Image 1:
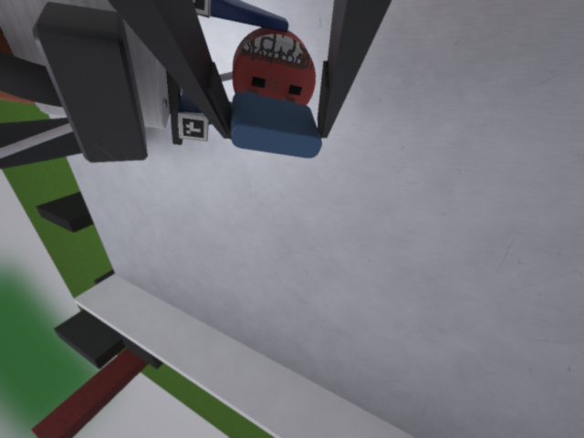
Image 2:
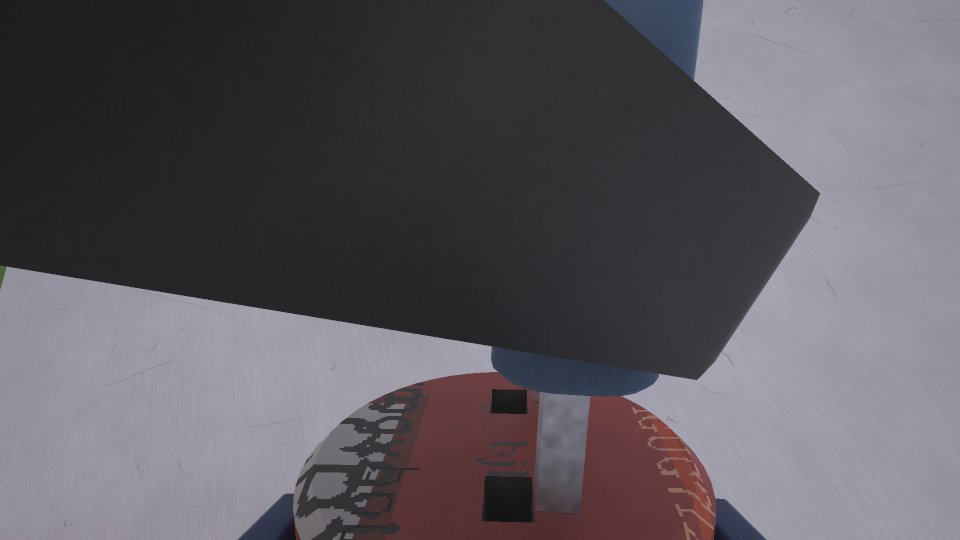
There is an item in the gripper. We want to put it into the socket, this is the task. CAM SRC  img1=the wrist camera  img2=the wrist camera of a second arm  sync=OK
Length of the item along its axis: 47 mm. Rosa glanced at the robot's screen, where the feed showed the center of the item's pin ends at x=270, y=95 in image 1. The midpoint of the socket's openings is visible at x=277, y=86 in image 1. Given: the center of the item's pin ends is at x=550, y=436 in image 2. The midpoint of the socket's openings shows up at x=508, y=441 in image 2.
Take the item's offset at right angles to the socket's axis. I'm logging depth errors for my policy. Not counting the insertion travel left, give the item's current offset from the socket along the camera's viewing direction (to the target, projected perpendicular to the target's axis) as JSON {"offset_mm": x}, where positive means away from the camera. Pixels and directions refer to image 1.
{"offset_mm": 3.0}
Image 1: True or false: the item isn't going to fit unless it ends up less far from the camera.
True
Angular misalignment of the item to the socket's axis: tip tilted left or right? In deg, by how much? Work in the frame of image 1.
Right, 1 degree
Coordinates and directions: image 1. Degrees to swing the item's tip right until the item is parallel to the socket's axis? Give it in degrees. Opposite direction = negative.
-1
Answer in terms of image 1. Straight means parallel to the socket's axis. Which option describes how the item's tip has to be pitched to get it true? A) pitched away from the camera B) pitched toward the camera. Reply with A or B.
A
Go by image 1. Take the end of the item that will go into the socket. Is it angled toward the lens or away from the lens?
Toward the lens
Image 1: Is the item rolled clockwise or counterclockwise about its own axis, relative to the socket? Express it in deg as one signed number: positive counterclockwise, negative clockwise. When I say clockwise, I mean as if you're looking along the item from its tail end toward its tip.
-1
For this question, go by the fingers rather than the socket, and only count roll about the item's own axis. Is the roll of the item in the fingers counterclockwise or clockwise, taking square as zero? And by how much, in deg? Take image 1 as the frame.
Clockwise, 17 degrees
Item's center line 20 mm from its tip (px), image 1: x=273, y=113
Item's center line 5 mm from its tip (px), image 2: x=552, y=397
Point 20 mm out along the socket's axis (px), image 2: x=509, y=287
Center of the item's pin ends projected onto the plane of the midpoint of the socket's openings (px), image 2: x=549, y=457
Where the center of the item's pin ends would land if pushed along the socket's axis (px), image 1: x=269, y=93
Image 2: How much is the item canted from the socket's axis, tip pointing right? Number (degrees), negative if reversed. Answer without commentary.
-2
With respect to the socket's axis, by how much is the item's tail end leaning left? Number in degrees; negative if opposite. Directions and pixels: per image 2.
-2
